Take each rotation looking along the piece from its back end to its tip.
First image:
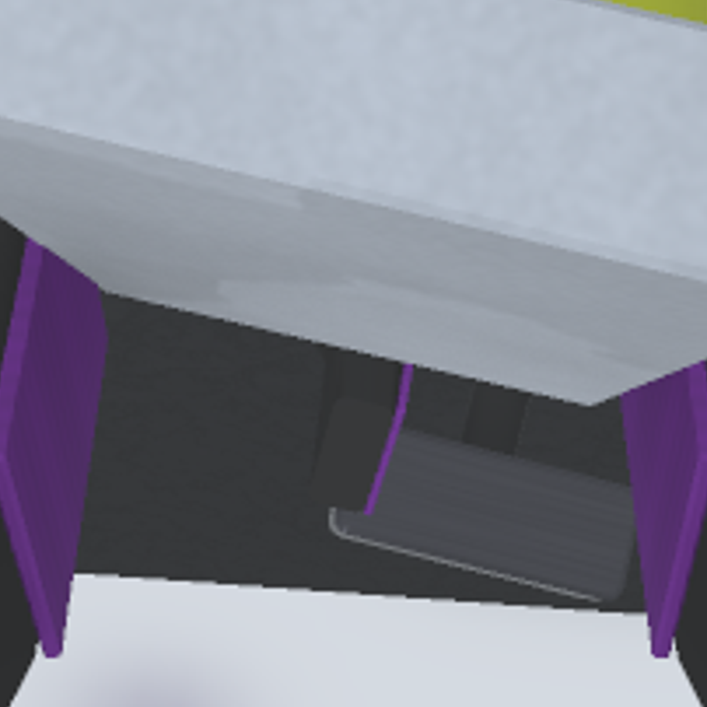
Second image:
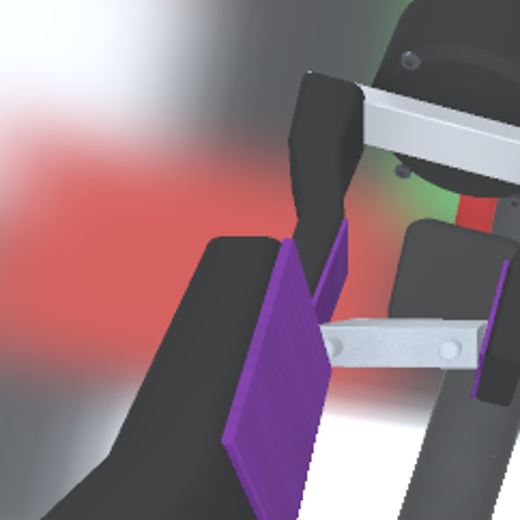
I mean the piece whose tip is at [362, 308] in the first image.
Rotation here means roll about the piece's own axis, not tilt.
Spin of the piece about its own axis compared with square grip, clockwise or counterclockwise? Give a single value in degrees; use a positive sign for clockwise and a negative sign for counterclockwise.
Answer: 13
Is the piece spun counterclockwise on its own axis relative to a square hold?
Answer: No
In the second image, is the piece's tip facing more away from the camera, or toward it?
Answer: Toward
